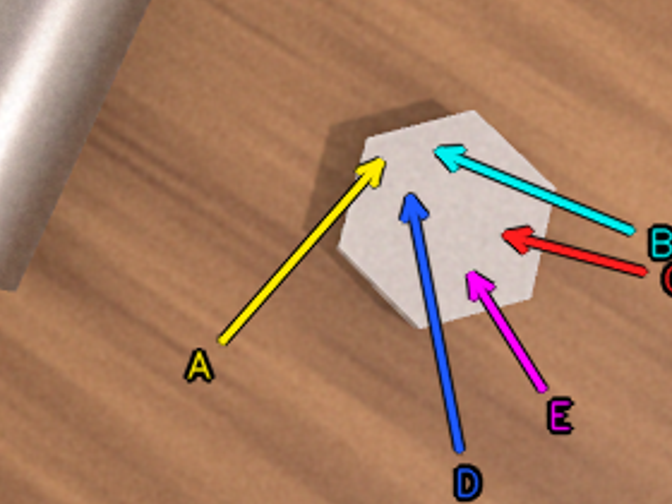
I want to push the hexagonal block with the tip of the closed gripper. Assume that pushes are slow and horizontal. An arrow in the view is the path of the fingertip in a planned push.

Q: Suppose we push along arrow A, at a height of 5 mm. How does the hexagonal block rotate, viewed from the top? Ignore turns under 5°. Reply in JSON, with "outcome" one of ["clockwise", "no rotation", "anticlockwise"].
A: {"outcome": "clockwise"}
